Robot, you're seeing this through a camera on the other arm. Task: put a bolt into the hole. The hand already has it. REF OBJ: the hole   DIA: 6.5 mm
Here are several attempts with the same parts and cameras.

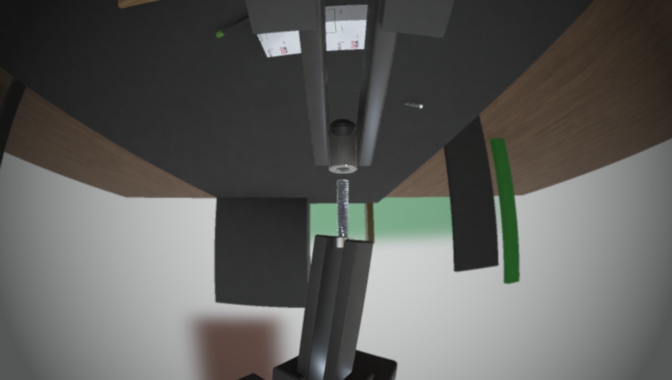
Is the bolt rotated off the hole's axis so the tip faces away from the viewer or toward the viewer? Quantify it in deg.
0°

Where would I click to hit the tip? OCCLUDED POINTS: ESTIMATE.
(342, 180)

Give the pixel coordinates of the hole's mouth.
(342, 169)

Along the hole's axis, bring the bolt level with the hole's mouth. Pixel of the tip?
(342, 169)

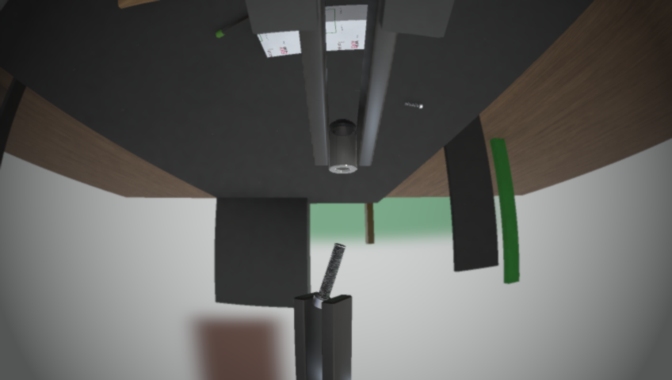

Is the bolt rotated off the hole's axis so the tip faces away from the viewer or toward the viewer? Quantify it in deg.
Toward, 10°

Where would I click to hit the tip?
(340, 244)

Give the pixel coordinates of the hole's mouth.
(342, 169)

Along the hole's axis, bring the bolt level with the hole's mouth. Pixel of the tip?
(340, 170)

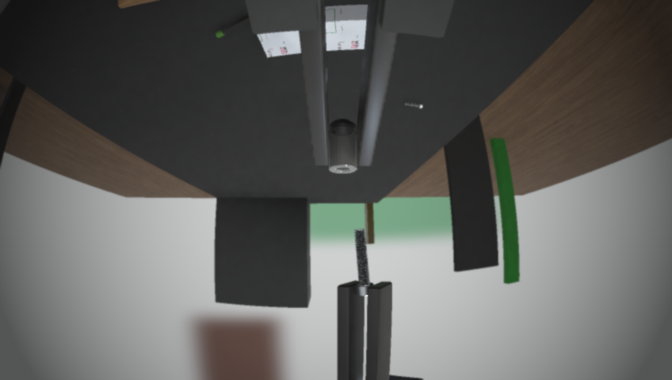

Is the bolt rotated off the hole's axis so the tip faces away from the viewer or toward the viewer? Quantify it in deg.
Toward, 6°

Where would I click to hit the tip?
(359, 229)

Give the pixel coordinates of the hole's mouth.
(342, 169)

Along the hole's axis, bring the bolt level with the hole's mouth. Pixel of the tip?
(358, 171)

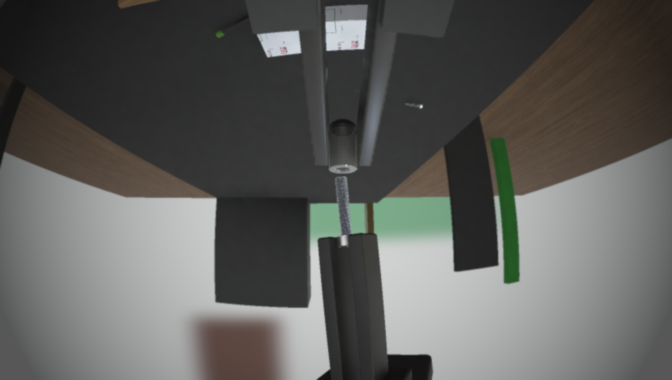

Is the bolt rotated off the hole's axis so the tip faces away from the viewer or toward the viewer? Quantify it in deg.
Away, 1°

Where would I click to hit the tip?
(340, 177)

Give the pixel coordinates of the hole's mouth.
(342, 169)

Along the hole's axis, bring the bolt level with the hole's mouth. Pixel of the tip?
(340, 168)
